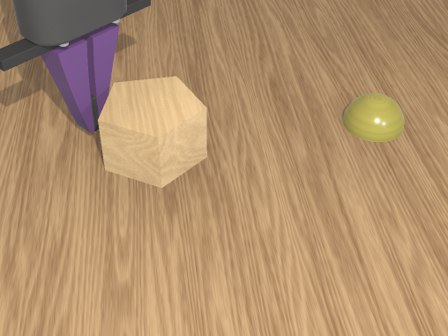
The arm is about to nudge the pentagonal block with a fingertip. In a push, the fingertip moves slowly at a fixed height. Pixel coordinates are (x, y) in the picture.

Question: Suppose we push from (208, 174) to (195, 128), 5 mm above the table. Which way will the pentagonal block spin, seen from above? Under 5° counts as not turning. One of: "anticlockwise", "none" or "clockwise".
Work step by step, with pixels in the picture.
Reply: In the picture, it goes mostly up.
The center of mass is at (152, 129). Projected to the push's height, it's at (154, 146).
The push's line passes right of the center of mass.
Pushing up, right of the center of mass, turns it counterclockwise.
Answer: anticlockwise
